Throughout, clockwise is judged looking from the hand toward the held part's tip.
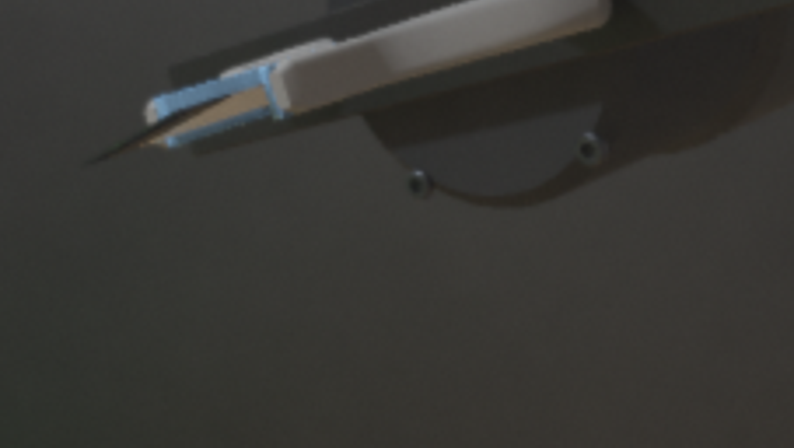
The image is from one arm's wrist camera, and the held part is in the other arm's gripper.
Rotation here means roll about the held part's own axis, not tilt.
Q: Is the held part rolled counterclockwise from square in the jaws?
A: No
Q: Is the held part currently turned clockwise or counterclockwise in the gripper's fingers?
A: Clockwise
